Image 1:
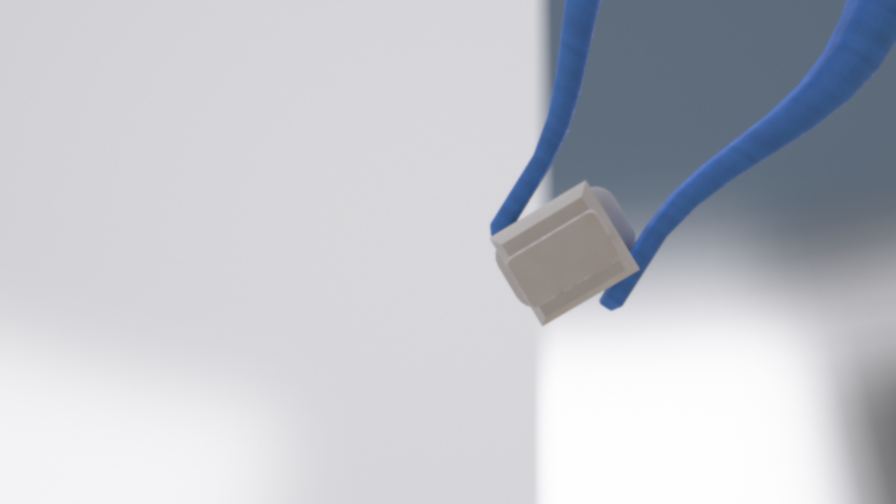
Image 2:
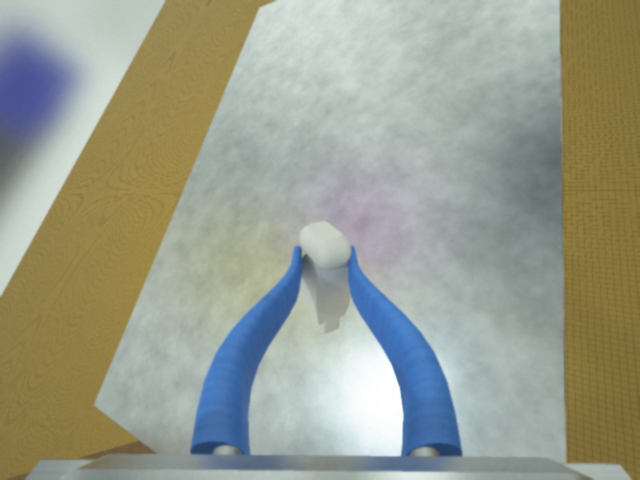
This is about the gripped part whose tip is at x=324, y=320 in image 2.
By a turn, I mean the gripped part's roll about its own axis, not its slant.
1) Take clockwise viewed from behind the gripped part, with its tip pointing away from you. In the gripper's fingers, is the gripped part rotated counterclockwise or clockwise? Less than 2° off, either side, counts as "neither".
counterclockwise
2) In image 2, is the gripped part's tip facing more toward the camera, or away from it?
away
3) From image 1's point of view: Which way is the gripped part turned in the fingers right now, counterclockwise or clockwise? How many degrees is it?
27° clockwise
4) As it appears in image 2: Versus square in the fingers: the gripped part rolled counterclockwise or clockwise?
counterclockwise
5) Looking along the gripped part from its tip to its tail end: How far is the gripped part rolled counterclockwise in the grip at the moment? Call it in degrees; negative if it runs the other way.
-27
